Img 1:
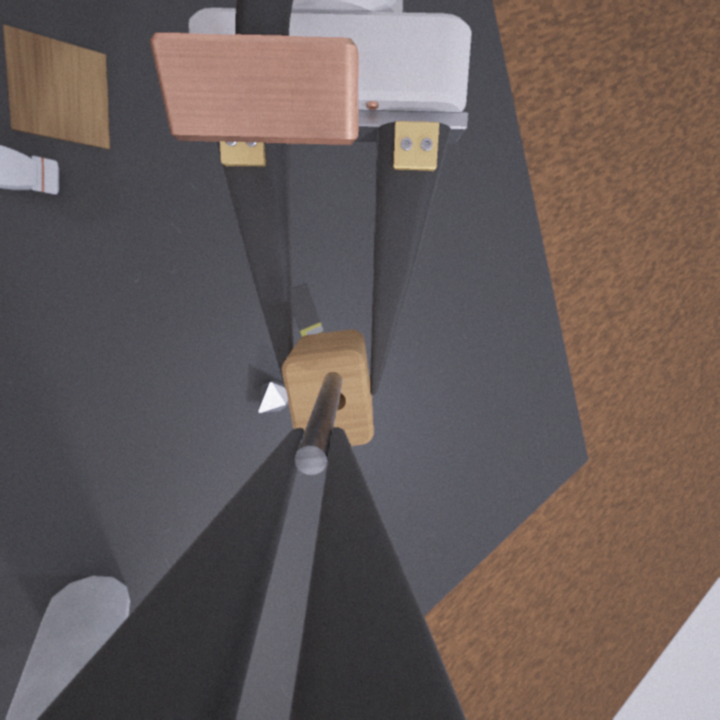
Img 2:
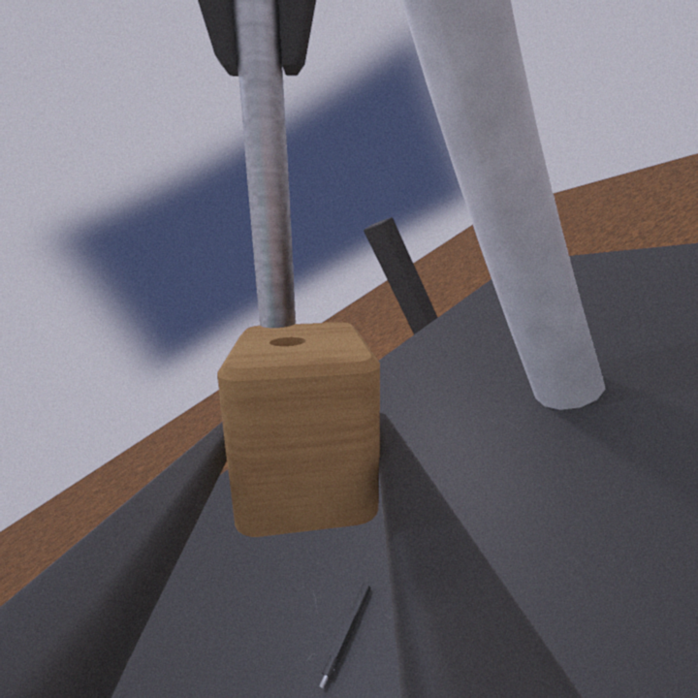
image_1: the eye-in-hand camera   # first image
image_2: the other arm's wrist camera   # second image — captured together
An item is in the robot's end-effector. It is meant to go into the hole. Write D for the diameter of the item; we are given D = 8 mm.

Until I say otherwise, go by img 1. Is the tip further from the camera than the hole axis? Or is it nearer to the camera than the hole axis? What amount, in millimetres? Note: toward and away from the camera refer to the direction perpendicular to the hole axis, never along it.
nearer, 12 mm
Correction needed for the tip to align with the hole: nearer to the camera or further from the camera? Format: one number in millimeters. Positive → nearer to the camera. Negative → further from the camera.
-12
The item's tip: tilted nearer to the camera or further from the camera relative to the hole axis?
further
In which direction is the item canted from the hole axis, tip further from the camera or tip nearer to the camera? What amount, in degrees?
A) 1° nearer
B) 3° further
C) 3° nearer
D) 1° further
B
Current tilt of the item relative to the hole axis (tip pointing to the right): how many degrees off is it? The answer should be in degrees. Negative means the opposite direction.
1
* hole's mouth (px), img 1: [335, 401]
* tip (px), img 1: [333, 381]
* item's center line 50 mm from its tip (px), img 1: [317, 435]
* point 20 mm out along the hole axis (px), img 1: [331, 421]
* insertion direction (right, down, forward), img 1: [0.00, -0.30, 0.95]
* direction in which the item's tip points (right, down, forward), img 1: [0.01, -0.25, 0.97]
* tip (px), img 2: [278, 323]
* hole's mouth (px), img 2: [287, 341]
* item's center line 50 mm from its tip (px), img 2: [259, 54]
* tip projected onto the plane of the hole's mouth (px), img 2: [280, 355]
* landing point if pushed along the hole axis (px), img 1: [334, 374]
